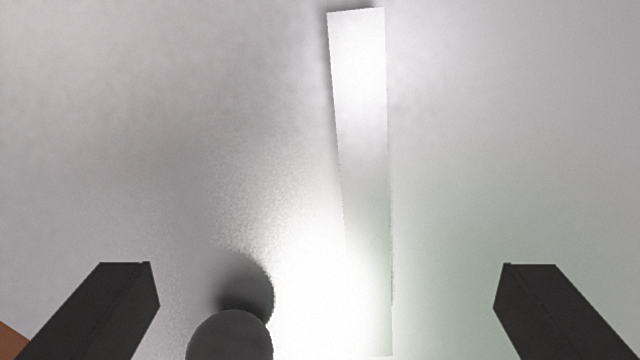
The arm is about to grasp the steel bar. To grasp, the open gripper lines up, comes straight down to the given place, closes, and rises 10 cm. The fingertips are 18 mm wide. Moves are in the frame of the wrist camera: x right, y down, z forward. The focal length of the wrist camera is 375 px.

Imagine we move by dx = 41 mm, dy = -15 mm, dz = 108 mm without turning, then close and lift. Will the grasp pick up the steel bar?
Yes

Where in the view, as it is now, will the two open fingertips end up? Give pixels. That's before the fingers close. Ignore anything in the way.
(303, 208) and (479, 209)

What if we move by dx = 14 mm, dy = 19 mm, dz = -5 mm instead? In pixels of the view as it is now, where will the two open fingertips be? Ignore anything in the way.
(194, 352) and (552, 355)

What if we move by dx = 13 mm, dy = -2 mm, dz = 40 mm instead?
(230, 252) and (482, 253)

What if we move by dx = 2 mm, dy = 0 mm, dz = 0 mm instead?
(163, 283) and (504, 285)

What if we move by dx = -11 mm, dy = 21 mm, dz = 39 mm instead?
(171, 309) and (425, 310)

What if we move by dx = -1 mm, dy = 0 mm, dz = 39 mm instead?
(194, 257) and (448, 258)

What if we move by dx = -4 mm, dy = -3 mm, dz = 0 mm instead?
(142, 274) and (482, 275)

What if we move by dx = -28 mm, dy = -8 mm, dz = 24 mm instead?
(107, 244) and (388, 245)

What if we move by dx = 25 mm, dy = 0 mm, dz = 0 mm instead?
(237, 283) and (579, 285)
